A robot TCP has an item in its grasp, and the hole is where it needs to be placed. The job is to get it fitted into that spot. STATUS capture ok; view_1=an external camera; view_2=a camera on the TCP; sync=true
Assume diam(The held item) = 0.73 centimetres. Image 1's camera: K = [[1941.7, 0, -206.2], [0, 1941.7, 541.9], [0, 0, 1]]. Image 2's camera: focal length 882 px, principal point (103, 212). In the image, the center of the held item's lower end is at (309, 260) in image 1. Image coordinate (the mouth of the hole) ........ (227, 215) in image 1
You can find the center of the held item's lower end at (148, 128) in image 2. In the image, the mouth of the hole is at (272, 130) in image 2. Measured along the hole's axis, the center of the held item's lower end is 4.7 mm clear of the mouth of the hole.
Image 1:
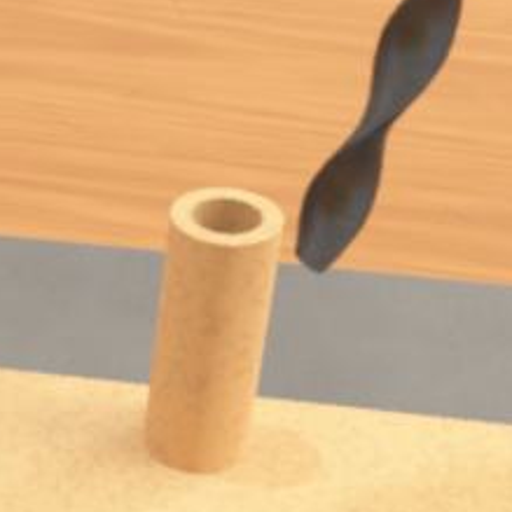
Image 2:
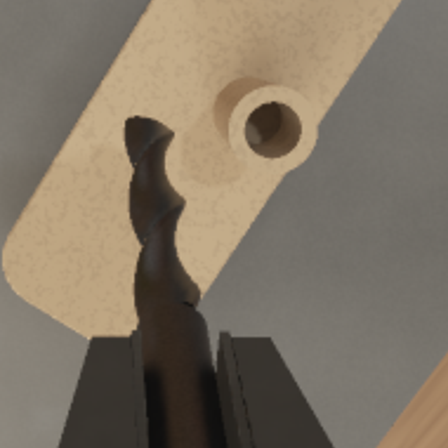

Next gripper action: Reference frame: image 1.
Tilt the item's back end 16 degrees left and 15 degrees towards the camera, pivoting on its leading end. Move the item 9.9 mm left and 15.8 mm away from the camera. Then slide it straight in.
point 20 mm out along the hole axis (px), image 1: (249, 60)
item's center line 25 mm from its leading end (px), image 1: (413, 46)
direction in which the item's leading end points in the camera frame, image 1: [-0.31, 0.83, 0.47]
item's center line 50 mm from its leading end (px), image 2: (175, 361)
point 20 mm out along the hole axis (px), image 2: (294, 145)
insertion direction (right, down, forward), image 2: [0.05, -0.19, 0.98]
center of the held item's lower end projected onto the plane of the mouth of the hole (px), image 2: (148, 125)
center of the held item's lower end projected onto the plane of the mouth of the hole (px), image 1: (302, 296)
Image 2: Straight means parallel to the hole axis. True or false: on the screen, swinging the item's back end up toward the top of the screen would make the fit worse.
False
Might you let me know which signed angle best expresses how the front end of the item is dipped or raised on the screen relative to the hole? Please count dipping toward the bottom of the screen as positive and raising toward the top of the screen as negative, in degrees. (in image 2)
-22°
